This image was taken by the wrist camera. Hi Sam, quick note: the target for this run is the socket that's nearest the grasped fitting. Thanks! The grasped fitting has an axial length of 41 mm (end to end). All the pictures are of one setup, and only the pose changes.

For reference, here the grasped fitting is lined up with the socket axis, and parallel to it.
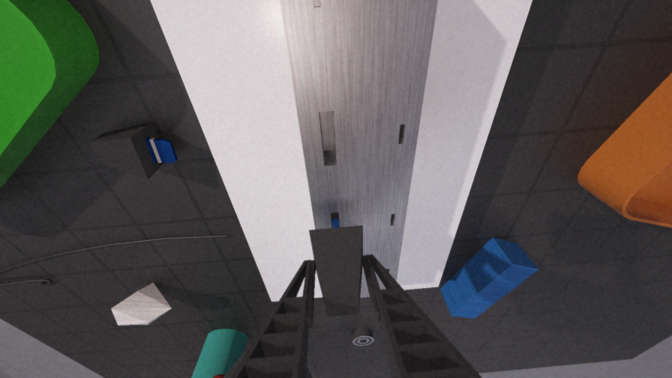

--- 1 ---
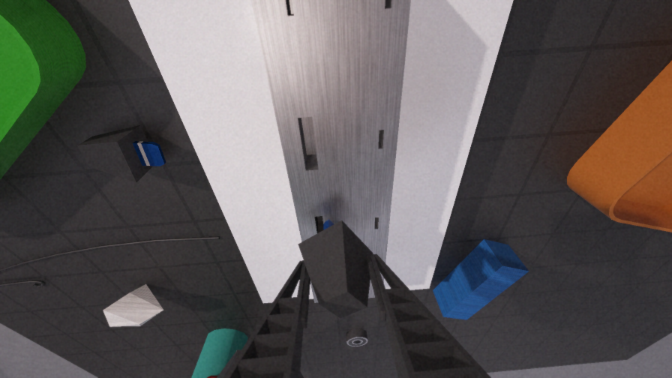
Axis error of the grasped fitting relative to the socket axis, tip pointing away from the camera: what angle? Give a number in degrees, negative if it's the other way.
0
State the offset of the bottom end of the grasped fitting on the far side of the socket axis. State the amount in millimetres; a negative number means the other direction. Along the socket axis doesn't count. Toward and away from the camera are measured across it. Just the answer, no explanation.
-2.1
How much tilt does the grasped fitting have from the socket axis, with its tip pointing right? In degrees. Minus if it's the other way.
-2
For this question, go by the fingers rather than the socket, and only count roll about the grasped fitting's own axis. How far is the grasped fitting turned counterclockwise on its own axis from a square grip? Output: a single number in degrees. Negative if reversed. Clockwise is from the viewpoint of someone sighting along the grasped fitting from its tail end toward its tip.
30
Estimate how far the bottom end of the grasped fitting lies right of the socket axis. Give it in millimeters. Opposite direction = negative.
7.2
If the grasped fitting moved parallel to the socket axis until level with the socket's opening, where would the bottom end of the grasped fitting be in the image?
(334, 224)
